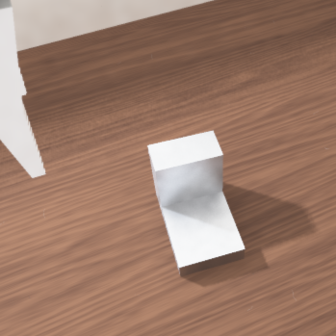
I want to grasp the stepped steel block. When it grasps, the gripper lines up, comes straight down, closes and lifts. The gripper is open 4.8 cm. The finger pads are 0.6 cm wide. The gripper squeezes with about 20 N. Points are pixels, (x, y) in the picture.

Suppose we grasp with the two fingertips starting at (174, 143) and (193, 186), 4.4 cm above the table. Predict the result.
It's held firmly, and lifts cleanly.
